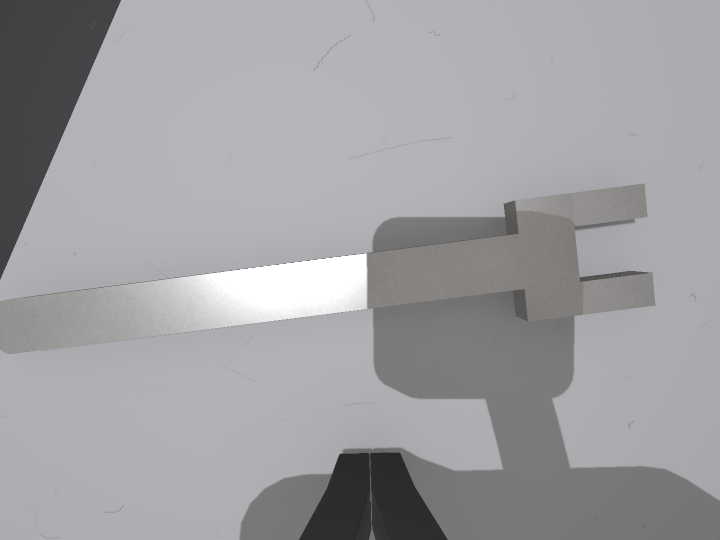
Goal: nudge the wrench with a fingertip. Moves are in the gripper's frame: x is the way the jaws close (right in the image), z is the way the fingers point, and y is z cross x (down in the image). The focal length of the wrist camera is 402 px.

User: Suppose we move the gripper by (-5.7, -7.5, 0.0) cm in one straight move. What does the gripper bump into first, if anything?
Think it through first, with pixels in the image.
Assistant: Path of the gripper's tip: (370, 472) to (148, 203)
Height above the table: 0.4 cm to 0.4 cm
After 4.6 cm, a finger hits the wrench at (225, 326).
Answer: The wrench

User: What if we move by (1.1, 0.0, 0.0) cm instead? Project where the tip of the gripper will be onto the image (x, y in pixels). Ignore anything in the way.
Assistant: (411, 471)
